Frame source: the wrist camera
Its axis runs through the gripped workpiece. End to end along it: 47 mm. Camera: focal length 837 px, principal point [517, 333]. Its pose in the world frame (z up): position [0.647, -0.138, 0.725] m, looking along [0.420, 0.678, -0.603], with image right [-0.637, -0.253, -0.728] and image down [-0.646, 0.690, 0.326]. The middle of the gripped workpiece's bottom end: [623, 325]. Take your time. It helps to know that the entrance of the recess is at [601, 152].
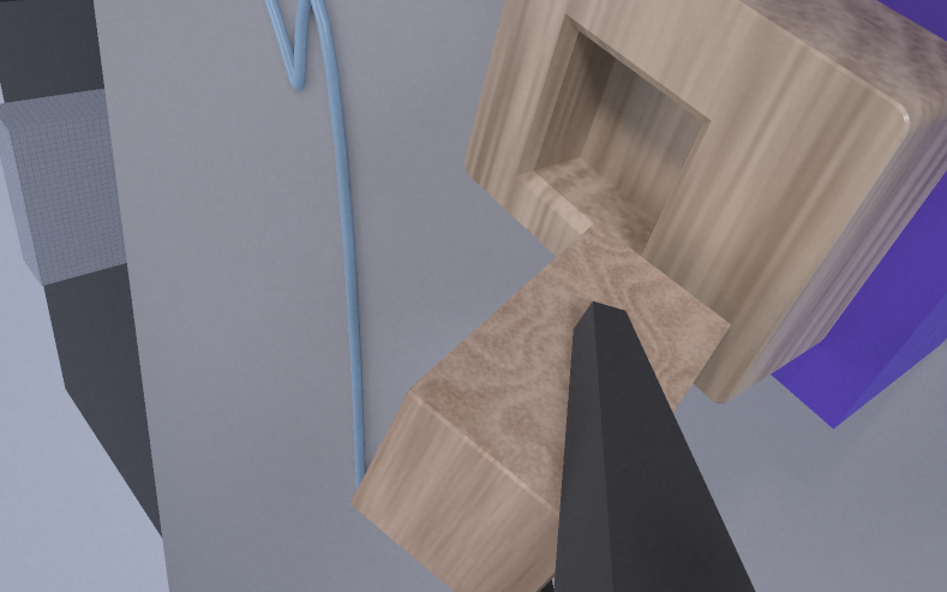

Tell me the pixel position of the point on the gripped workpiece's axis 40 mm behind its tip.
[490, 481]
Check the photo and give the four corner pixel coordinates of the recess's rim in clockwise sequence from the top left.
[570, 32], [695, 125], [630, 265], [525, 173]
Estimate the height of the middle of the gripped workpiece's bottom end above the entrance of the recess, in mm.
5.5 mm
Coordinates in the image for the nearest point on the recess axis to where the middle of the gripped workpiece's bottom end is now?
[576, 159]
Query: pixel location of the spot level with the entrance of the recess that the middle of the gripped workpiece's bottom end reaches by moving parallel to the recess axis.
[646, 314]
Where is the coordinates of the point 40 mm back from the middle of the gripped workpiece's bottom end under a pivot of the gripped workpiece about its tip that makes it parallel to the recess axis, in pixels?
[417, 426]
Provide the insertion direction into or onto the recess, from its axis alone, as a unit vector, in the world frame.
[0.00, 0.00, -1.00]
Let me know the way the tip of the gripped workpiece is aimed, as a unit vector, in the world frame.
[0.30, 0.04, -0.95]
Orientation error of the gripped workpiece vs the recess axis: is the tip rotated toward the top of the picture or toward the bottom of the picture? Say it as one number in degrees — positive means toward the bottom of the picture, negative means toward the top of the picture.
-12.6
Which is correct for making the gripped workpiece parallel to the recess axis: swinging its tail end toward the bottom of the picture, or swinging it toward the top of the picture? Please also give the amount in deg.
up, 12.6 degrees
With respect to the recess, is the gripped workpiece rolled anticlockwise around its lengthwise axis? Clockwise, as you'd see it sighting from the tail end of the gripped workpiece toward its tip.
no
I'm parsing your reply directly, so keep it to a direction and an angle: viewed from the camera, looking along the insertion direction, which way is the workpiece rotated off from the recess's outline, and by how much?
clockwise 7.9°
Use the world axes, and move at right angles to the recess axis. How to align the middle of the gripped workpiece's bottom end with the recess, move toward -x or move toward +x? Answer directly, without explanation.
+x
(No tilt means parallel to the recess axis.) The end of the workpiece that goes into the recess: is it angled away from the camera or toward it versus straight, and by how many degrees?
Away from the camera, 12.4°
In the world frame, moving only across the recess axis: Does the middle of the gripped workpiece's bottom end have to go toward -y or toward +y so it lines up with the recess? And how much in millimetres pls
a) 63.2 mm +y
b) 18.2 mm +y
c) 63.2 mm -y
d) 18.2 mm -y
d
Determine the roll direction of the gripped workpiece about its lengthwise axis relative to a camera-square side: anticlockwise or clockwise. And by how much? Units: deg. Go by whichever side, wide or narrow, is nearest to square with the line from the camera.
anticlockwise, 3.0 degrees
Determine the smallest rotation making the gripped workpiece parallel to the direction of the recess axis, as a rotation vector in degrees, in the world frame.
[-2, 17, 0]
